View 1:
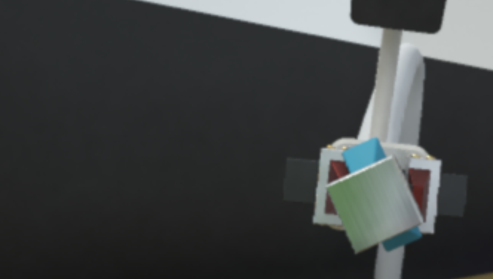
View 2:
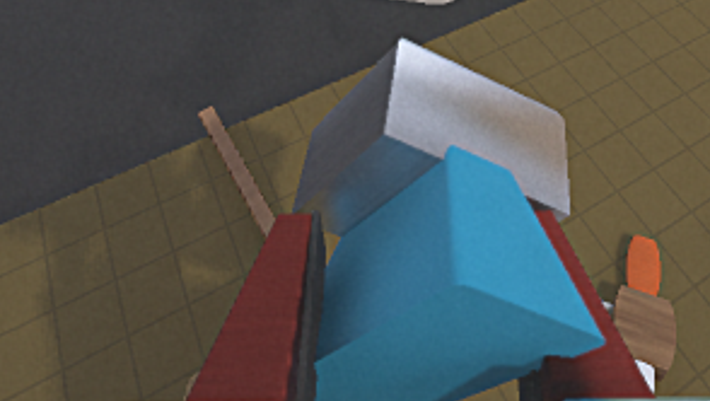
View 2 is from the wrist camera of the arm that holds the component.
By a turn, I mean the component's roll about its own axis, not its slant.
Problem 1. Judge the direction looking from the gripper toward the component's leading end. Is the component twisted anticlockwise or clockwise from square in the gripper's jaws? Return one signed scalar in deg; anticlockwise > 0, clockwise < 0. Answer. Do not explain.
-30
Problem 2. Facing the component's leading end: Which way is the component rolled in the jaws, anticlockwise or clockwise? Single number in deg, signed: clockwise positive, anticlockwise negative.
-30
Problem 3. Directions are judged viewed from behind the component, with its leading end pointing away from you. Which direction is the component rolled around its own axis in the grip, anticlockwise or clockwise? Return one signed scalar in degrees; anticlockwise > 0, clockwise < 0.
-30
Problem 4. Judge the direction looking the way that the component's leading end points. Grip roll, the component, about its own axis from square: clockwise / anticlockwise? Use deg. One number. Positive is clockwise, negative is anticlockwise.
30
